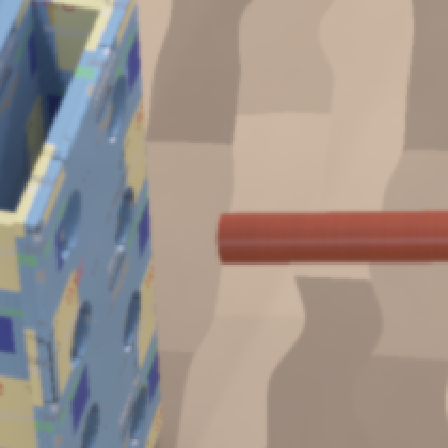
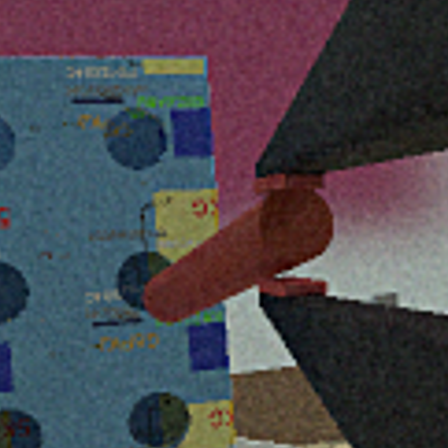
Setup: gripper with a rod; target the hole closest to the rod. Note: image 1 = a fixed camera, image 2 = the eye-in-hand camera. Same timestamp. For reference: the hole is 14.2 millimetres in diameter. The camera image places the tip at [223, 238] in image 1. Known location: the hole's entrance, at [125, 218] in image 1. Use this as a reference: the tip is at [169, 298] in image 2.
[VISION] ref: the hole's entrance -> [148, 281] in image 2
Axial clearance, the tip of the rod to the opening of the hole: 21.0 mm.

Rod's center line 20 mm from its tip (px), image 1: [315, 237]
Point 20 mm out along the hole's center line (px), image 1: [216, 234]
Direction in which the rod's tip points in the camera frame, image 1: [-0.98, 0.01, 0.21]
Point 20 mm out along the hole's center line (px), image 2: [159, 285]
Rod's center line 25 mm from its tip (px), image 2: [196, 282]
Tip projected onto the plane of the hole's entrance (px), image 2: [156, 293]
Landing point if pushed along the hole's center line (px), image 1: [127, 222]

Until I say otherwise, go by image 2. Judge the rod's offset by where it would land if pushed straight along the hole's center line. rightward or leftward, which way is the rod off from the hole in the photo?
rightward

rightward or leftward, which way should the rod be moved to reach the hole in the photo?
leftward

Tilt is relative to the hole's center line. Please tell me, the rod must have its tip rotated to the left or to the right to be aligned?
To the right.

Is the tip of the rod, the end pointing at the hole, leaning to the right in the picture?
No

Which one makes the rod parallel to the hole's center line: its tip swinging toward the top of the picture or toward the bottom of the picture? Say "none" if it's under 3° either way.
Up

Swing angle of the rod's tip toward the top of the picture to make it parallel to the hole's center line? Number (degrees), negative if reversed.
10.0

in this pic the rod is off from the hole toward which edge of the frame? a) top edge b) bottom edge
b

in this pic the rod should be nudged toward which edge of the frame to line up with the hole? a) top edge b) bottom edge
a

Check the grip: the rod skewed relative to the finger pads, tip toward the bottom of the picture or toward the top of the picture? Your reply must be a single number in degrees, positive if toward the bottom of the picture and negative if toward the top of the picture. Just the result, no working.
9.9

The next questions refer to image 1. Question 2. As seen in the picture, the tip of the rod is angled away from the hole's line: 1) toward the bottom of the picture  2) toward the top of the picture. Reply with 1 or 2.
1

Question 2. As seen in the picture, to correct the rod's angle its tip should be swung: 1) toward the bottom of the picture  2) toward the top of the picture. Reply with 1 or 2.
2

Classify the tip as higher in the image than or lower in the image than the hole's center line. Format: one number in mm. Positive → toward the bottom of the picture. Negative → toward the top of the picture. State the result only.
0.6
